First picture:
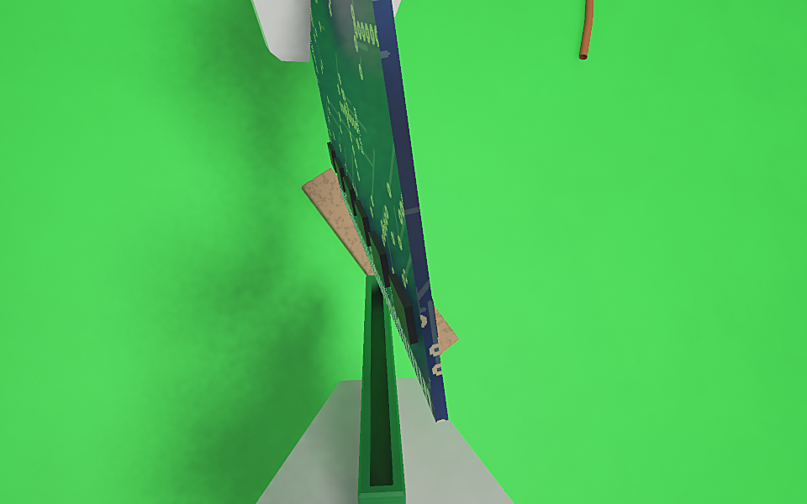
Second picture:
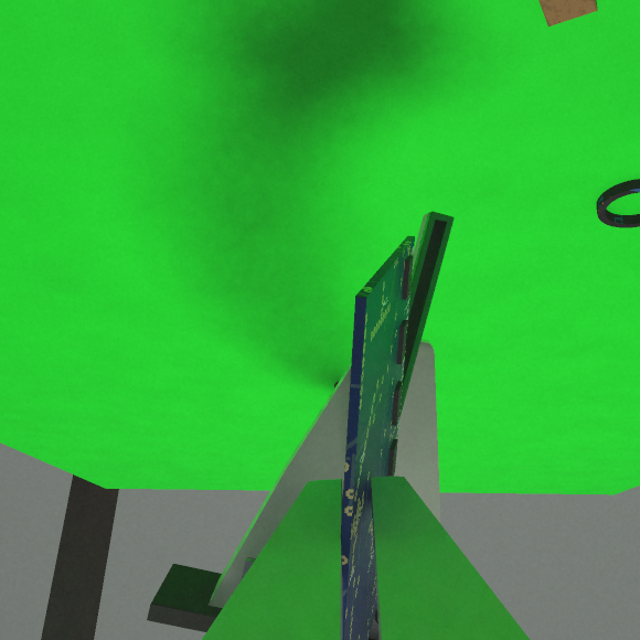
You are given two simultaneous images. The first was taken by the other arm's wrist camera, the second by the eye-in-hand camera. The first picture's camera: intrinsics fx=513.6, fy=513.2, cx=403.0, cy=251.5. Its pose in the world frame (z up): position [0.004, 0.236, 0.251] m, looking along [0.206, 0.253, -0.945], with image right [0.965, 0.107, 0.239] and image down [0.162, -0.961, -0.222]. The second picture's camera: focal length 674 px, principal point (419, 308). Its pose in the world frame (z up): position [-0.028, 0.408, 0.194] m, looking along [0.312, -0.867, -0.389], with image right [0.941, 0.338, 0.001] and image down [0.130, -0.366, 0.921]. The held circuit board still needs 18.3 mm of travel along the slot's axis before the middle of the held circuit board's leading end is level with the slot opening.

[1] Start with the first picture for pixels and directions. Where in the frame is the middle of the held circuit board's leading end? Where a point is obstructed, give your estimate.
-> (375, 267)

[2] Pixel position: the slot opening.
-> (378, 341)

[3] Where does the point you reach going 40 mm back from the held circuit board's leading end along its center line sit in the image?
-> (334, 51)

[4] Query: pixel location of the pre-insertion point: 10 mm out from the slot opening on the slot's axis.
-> (377, 298)

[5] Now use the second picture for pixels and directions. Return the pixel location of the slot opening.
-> (398, 378)

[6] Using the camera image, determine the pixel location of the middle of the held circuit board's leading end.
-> (396, 411)

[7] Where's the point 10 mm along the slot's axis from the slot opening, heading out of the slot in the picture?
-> (400, 386)

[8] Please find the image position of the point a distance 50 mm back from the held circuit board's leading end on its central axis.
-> (354, 530)

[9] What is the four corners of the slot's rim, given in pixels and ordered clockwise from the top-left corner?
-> (435, 220), (446, 223), (363, 530), (352, 527)

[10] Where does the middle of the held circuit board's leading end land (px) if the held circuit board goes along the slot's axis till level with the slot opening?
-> (393, 394)

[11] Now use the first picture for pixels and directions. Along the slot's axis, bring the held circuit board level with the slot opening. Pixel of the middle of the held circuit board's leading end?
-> (377, 351)

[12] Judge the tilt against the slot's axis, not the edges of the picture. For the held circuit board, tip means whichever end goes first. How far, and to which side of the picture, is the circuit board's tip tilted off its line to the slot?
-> 8.2° to the right

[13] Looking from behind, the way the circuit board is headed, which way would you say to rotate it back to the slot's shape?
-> Clockwise.

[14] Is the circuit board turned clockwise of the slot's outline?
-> No.

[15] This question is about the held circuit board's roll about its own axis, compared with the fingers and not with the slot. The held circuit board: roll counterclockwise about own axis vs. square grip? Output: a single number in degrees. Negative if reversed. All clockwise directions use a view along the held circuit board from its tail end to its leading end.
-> -5.0

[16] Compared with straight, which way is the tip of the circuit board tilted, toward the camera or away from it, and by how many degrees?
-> Away from the camera, 11.6°

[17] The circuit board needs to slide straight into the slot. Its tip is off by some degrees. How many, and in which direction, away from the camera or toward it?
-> 11.6 degrees, away from the camera.

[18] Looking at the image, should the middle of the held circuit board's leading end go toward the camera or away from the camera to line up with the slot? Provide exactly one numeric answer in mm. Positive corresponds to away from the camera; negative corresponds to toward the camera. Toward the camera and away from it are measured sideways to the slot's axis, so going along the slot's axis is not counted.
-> 4.5

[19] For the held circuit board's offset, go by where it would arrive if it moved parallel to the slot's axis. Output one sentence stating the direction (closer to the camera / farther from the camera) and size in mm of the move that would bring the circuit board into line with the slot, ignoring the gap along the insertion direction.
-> Move it 4.5 mm farther from the camera.

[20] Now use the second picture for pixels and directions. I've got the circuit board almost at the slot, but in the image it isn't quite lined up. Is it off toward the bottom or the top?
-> bottom

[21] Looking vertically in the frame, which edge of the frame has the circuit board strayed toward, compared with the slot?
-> The bottom edge

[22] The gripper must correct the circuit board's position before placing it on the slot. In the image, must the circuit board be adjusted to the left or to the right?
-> To the right

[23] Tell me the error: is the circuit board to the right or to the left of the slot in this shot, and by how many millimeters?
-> To the left, 1.3 millimeters
